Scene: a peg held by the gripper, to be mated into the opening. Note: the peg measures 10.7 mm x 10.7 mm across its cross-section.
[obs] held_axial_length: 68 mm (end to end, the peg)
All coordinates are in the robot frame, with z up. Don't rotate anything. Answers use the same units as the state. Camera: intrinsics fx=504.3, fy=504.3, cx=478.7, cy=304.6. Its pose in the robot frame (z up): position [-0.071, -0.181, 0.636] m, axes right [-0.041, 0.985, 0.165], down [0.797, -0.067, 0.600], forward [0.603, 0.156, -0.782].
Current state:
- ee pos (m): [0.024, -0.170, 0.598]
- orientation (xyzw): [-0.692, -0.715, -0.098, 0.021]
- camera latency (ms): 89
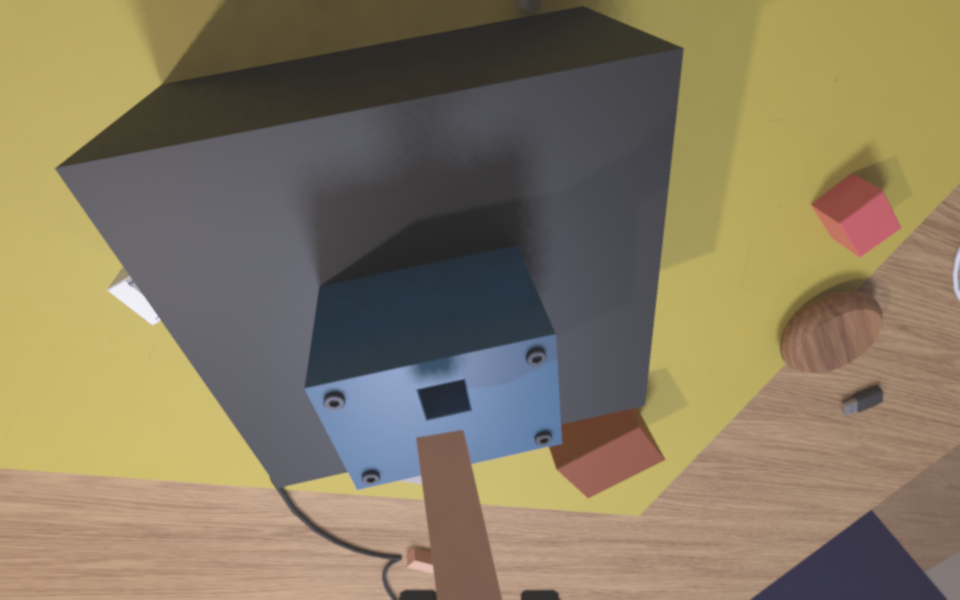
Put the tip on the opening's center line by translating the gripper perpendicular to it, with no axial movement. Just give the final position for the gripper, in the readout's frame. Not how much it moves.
[0.025, -0.167, 0.598]

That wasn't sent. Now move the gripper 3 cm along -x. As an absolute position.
[-0.006, -0.170, 0.598]
